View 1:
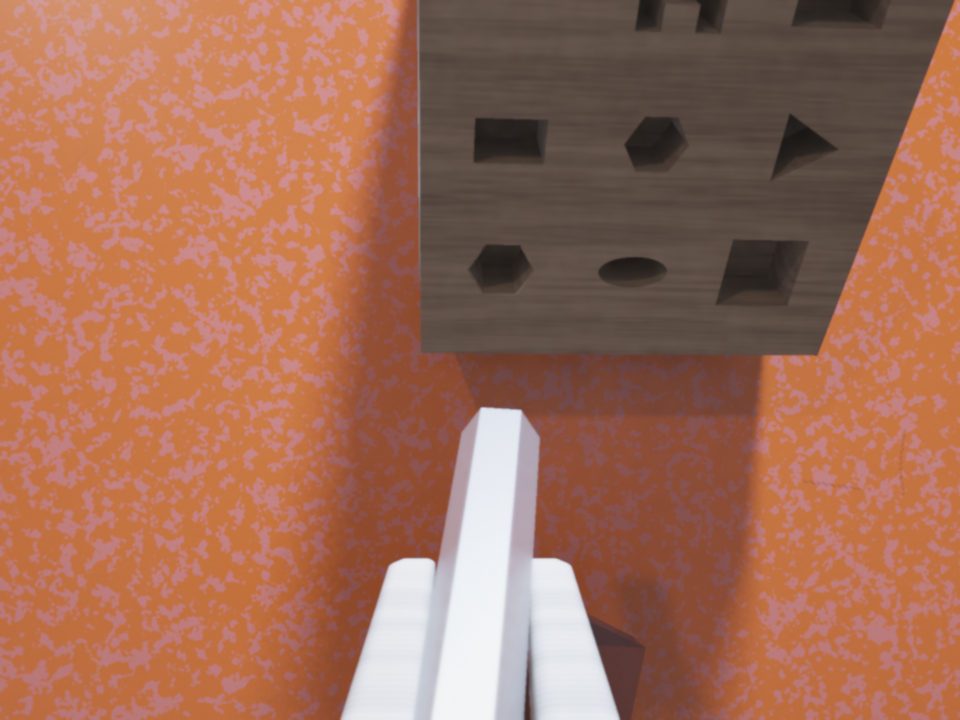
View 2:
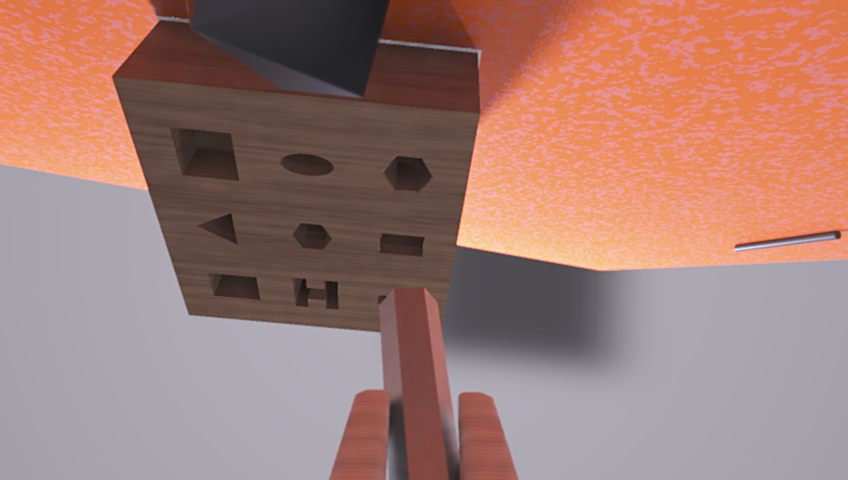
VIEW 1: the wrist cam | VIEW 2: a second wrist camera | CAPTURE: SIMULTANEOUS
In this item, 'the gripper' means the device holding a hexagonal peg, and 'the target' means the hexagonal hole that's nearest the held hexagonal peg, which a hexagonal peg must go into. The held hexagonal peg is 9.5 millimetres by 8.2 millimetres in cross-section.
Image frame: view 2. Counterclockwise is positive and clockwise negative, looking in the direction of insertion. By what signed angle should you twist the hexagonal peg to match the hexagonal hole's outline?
-2°
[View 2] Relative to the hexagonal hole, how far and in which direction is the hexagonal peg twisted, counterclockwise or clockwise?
It's twisted 2° counterclockwise.
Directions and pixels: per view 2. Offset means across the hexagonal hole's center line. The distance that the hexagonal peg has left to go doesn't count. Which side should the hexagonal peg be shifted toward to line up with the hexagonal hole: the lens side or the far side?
the far side
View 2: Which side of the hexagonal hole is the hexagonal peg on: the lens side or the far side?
the lens side
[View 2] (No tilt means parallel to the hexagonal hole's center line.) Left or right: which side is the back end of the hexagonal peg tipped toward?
Right
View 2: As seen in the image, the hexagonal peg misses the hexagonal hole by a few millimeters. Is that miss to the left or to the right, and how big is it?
To the right, 2.4 mm
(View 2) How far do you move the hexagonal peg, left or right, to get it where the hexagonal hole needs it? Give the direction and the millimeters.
2.4 mm left
